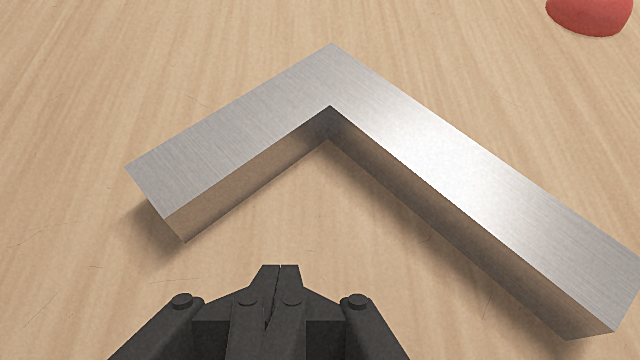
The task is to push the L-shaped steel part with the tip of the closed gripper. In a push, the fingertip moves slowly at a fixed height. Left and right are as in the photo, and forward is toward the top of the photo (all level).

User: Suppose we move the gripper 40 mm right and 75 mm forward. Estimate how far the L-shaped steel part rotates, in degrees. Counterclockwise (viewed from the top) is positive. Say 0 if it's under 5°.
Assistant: 0

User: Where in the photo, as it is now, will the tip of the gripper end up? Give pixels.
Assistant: (388, 106)

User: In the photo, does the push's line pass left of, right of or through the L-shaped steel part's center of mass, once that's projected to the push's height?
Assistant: Through it

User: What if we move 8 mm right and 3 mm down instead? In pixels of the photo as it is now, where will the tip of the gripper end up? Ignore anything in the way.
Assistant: (308, 292)

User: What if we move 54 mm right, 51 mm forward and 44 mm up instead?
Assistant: (477, 59)
